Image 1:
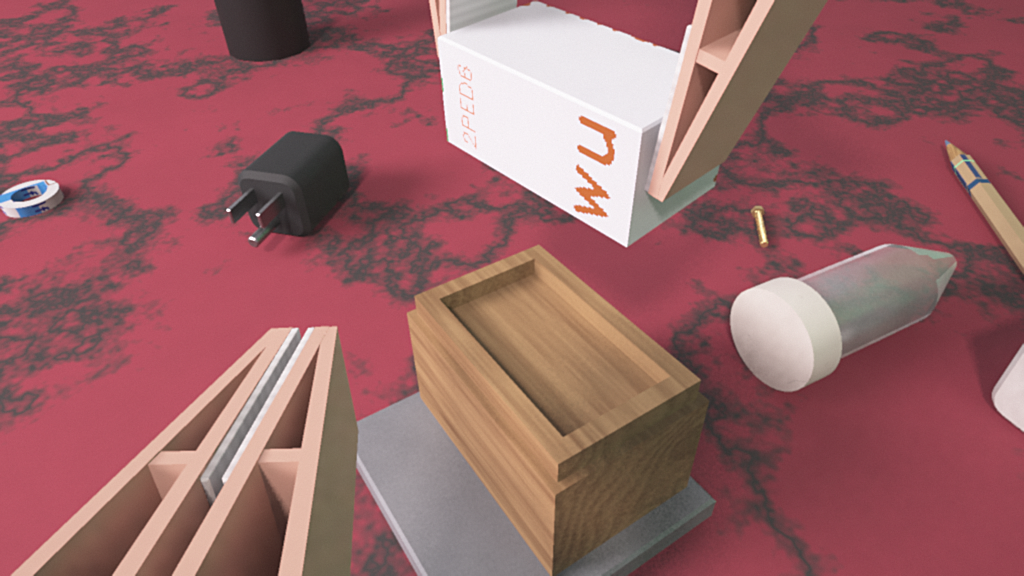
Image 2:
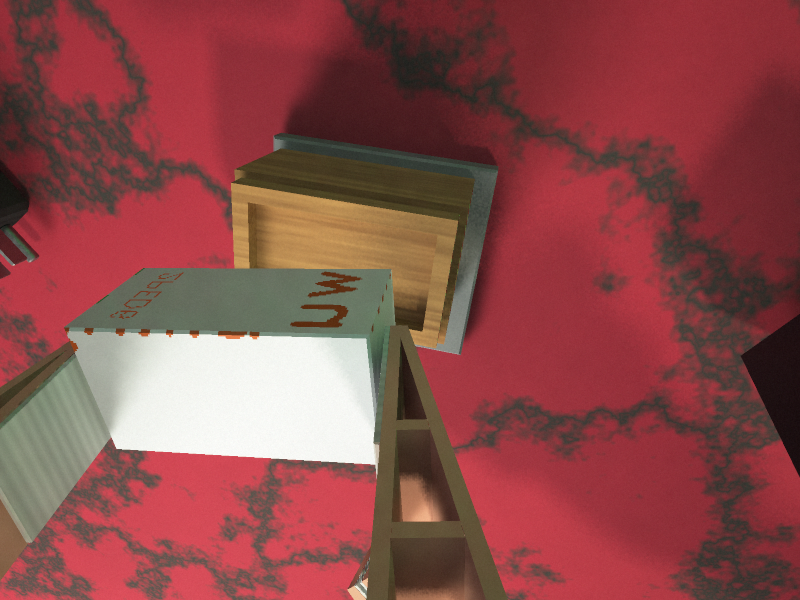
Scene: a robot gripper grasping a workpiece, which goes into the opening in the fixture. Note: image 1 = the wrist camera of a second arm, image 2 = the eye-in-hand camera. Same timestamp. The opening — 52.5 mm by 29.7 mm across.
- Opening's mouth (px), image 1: (546, 334)
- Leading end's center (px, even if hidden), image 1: (574, 164)
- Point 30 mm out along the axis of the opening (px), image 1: (548, 230)
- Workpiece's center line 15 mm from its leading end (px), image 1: (577, 94)
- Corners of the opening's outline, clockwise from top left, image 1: (439, 298), (534, 258), (670, 376), (563, 437)
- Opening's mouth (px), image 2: (337, 268)
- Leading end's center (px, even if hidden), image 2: (275, 326)
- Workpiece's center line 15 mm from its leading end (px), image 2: (245, 371)
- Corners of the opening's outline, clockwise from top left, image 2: (247, 202), (437, 234), (422, 331), (250, 298)
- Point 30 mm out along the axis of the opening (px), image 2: (299, 319)
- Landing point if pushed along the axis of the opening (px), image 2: (338, 249)
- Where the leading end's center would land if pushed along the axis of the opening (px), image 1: (566, 325)
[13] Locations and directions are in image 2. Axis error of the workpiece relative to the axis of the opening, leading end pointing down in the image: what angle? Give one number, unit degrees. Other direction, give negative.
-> -2
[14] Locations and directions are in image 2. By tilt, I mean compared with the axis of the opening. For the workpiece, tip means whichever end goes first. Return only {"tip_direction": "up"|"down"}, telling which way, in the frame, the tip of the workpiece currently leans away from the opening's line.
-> {"tip_direction": "up"}
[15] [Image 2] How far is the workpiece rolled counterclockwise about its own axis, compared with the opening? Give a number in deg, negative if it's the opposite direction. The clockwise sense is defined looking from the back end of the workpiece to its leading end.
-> +9
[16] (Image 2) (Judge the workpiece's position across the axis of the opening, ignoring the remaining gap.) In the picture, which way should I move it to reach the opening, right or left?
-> left
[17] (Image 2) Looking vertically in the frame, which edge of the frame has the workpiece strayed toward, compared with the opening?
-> The top edge
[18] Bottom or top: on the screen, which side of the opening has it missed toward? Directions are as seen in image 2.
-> top
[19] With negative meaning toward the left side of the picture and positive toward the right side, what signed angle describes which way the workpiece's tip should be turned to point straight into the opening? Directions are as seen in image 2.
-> +3°
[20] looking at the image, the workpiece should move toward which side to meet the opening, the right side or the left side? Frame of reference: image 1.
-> the left side
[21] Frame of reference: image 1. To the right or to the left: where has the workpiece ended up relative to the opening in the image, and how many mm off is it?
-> To the right, 4.7 mm
